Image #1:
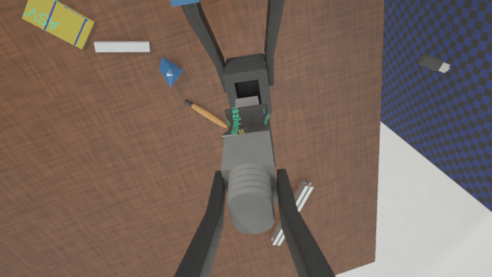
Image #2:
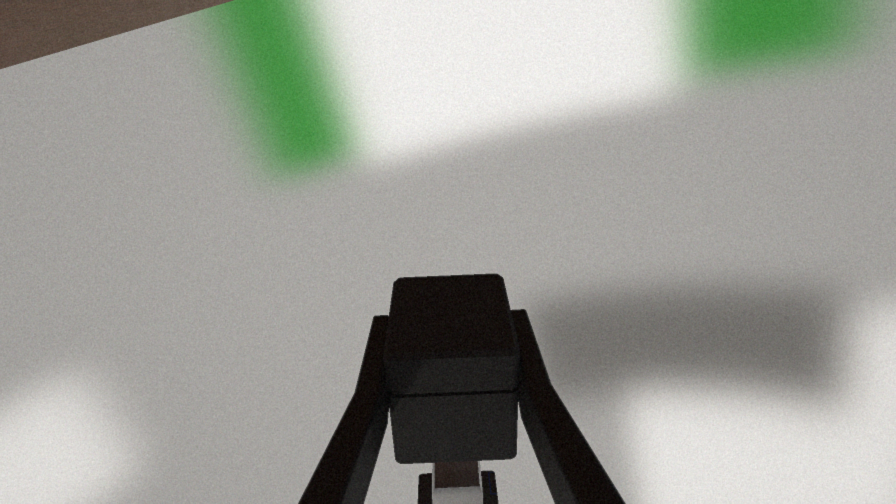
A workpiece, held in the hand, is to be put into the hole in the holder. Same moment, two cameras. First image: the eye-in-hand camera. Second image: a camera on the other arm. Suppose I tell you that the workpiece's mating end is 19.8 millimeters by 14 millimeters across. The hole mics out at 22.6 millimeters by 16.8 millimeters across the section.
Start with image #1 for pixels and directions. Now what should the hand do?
It's lined up and straight, so guide it straight in.

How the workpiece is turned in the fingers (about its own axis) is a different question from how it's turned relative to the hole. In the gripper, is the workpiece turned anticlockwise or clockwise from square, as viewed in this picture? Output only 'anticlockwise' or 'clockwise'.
anticlockwise

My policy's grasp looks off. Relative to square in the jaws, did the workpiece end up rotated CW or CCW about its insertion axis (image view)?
CCW

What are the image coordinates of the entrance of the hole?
(248, 95)

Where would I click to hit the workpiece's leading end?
(248, 109)

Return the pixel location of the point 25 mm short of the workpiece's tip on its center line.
(249, 130)

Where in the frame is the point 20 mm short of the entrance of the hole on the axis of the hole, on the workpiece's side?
(249, 109)

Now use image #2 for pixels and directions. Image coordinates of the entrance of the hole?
(453, 410)

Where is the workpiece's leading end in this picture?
(456, 461)

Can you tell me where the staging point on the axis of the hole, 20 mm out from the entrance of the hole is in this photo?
(456, 462)

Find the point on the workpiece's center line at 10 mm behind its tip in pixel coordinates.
(457, 485)

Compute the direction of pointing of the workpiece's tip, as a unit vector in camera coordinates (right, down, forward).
[-0.04, -0.89, -0.45]

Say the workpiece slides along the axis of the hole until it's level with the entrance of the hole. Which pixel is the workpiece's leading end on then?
(453, 410)

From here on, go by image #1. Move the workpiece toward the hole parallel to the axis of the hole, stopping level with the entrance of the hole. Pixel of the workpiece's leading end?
(248, 95)
